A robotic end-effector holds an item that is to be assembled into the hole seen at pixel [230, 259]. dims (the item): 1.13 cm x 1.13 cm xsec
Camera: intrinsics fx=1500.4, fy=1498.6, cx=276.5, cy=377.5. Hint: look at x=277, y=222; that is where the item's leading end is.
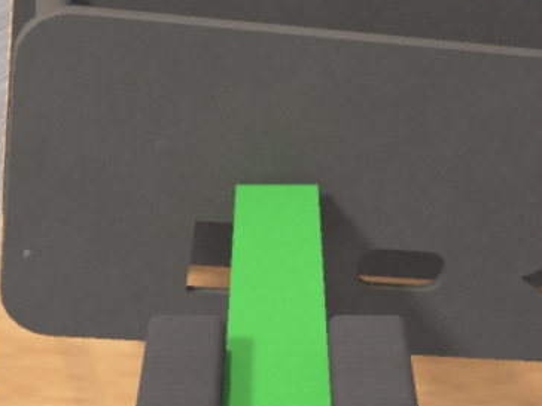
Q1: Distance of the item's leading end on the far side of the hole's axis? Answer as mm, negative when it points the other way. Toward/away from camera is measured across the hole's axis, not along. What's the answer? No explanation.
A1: -4.7

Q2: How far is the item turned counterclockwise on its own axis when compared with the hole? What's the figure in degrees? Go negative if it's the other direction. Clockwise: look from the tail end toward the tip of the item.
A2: +8

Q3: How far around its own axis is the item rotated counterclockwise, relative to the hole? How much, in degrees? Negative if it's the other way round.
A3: +8

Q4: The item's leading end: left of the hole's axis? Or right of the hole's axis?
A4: right

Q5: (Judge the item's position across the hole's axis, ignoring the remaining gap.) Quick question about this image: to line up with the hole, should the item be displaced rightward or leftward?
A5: It should be displaced leftward.

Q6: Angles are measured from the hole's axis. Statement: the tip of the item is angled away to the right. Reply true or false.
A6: true

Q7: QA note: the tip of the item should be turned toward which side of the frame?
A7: Left

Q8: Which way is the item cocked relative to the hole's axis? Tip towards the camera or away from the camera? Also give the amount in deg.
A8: away, 5°

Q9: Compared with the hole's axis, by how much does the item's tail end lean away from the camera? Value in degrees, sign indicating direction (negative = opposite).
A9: -5

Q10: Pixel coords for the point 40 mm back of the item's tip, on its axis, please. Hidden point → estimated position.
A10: x=277, y=363

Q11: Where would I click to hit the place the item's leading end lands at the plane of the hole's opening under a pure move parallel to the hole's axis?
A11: x=275, y=217

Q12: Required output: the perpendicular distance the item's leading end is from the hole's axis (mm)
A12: 9.0 mm
